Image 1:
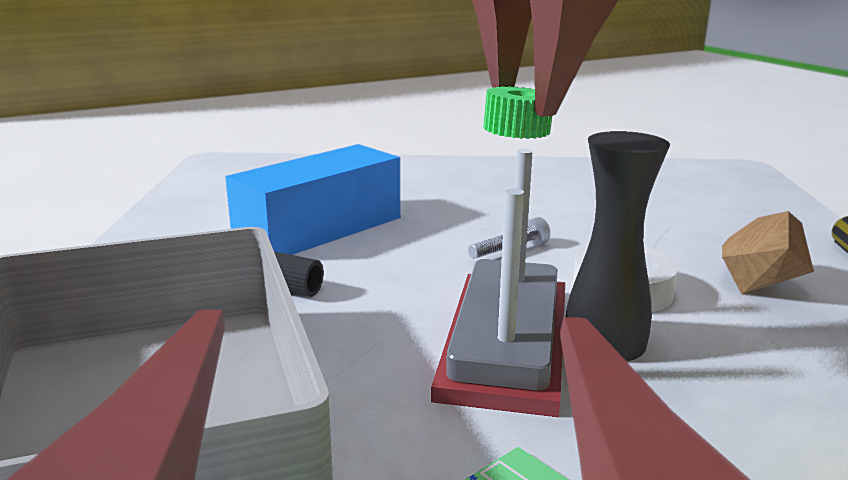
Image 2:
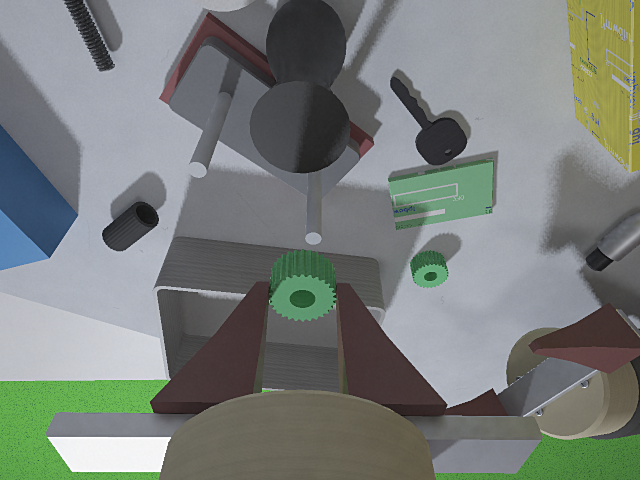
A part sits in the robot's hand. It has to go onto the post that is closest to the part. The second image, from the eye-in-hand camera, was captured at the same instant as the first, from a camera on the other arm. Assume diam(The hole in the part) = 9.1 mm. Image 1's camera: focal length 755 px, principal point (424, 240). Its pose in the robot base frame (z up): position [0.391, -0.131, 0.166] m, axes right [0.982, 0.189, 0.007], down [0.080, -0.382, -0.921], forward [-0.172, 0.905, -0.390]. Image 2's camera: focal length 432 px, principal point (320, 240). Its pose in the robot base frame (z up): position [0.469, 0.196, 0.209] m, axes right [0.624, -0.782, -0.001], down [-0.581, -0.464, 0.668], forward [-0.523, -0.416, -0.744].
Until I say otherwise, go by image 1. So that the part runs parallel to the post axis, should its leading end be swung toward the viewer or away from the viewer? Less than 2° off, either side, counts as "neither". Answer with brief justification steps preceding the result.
Leading end at (516, 130)
10 mm back along its center line: (519, 101)
If it were straight, that would be at (518, 101)
The difference has a component of 0.1 px away from the viewer
At about 0.64 px/mm, that's 0.1 / 0.64 = 0.2 mm
Its back end leans asin(0.2 / 10) = 1° that way, so its leading end points toward the viewer
=> neither
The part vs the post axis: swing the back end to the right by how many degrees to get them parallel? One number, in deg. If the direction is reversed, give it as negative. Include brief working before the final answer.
Leading end at (516, 130)
10 mm back along its center line: (519, 101)
If it were straight, that would be at (518, 101)
The difference has a component of 1.5 px to the right
At about 2.92 px/mm, that's 1.5 / 2.92 = 0.5 mm
Its back end leans asin(0.5 / 10) = 3° that way, so its leading end points to the left
=> -3
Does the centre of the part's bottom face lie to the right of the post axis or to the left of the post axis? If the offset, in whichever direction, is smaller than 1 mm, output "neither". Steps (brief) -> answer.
Leading end at (516, 130), post at (514, 191)
Gap along the axis ≈ 21.3 mm
Pushed straight on, it lands at (513, 187)
Its miss has a component of 1.5 px to the left
Scale that way ≈ 2.81 px/mm
Offset = 1.5 / 2.81 = 0.5 mm
=> neither
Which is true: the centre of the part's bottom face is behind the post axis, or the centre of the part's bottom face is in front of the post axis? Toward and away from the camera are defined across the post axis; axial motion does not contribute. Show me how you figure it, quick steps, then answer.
Image 1: leading end at (516, 130), post at (514, 191)
Image 2: leading end at (303, 273), post at (313, 238)
Let g be the gap along the axis, d the offset away from image 1's camera, and s the offset to the right in image 1
s ≈ -0.5 mm
In image 1 it looks 21.4 mm out along the axis: 0.95 g + 0.33 d = 21.4
In image 2 it looks -3.5 mm across the axis (right is positive): -0.83 d + 0.55 s = -3.5
Solving: g = 21.2 mm, d = 3.9 mm
=> behind
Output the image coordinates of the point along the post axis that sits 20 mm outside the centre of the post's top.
(517, 136)
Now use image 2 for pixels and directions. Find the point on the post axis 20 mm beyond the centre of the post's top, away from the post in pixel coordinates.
(312, 274)
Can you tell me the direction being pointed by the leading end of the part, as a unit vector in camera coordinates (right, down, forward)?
[-0.02, -0.63, 0.78]
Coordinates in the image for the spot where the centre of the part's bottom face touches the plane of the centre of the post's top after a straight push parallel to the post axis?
(304, 235)
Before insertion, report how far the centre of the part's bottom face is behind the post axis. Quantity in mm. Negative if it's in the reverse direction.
-1.7
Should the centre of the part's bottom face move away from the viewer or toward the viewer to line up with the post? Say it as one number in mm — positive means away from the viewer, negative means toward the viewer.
1.7
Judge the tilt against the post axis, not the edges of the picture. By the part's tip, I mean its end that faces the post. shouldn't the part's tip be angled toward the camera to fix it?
yes
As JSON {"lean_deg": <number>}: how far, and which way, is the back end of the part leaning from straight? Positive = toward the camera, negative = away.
{"lean_deg": 3}
